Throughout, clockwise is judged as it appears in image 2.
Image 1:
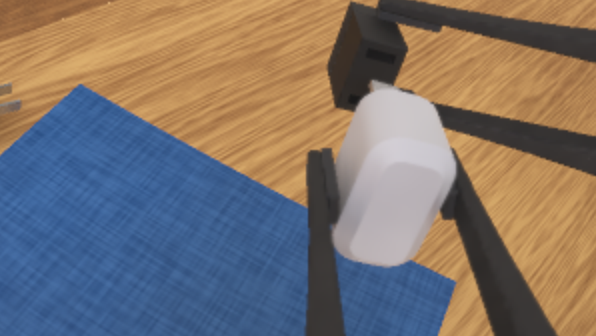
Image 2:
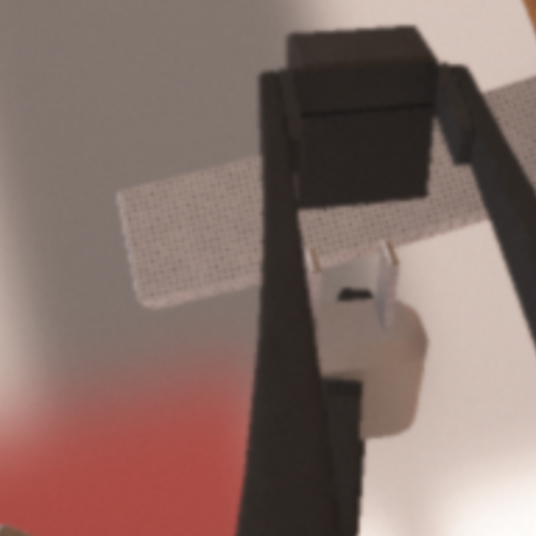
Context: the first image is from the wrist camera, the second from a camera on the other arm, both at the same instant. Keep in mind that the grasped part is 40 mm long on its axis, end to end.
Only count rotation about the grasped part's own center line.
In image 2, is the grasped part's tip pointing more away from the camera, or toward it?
Toward
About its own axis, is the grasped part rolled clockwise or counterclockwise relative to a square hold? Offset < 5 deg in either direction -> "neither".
Counterclockwise
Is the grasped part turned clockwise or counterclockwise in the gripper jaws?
Counterclockwise
